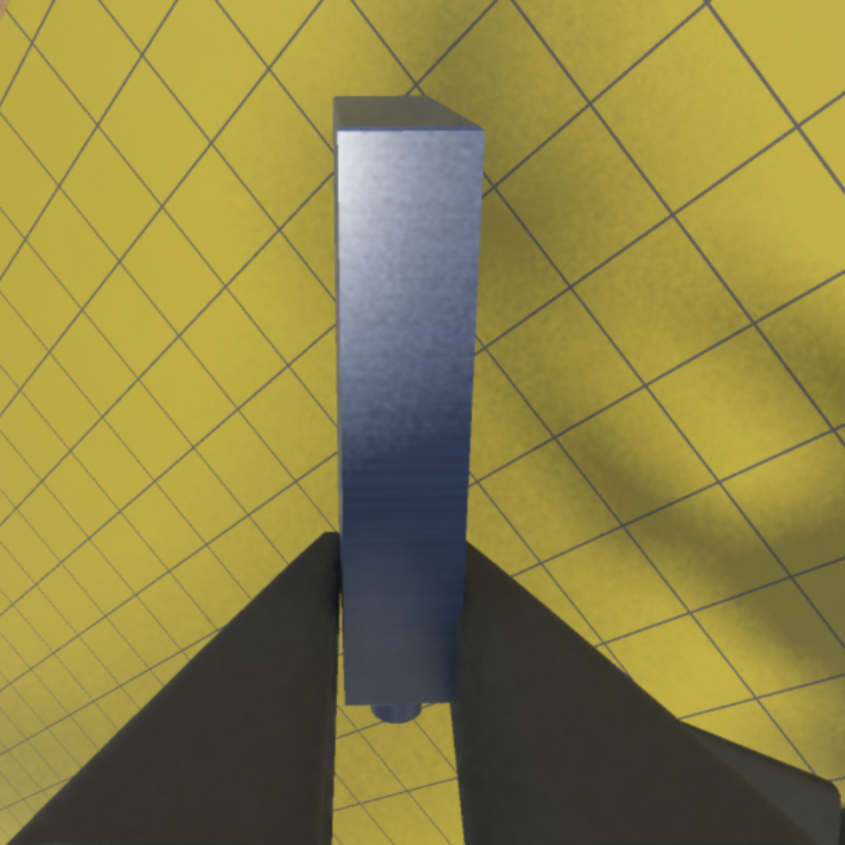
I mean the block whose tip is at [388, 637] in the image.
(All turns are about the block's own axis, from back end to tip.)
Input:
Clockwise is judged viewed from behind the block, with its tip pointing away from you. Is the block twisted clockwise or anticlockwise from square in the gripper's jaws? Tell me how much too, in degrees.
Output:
2 degrees anticlockwise
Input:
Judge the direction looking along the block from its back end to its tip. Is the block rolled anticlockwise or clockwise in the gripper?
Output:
Anticlockwise
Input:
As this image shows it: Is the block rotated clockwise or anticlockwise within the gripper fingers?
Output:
Anticlockwise
